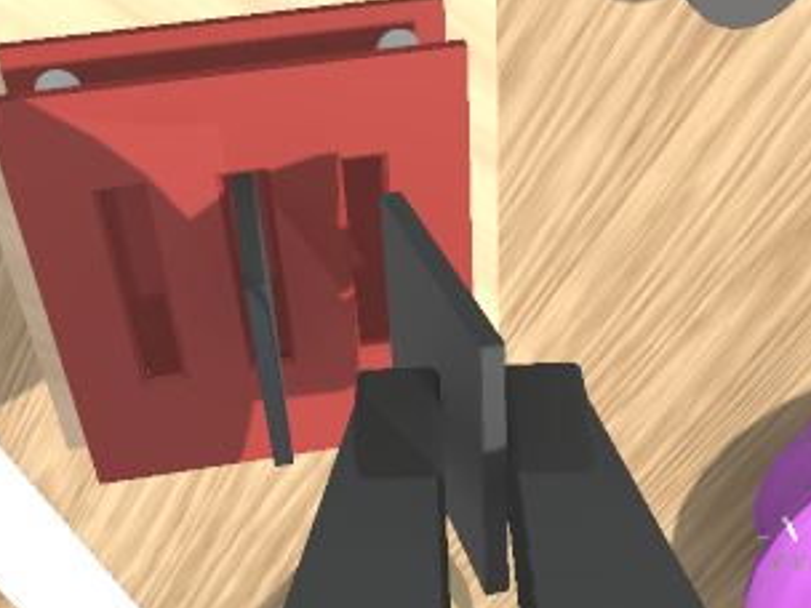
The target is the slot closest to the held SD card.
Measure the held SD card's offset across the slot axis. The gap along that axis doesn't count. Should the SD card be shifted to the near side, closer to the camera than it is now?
No
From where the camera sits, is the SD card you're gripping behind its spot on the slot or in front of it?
In front
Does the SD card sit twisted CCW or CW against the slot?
It sits twisted 2° CW.
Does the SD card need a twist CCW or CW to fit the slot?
It needs a 2° twist CCW.
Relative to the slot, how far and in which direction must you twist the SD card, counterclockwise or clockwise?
Twist it 2° counterclockwise.
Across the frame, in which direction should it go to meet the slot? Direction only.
left
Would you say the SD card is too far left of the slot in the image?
No
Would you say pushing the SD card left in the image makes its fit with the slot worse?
No
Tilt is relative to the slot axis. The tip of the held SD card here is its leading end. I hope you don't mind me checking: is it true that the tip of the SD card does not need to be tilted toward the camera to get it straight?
No
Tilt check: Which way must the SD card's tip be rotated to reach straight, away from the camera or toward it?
The tip must be rotated 8° toward the camera.
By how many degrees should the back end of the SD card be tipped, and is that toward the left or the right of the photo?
7°, toward the left.
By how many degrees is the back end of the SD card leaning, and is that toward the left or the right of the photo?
7°, toward the right.
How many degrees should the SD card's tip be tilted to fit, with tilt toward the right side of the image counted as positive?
7°
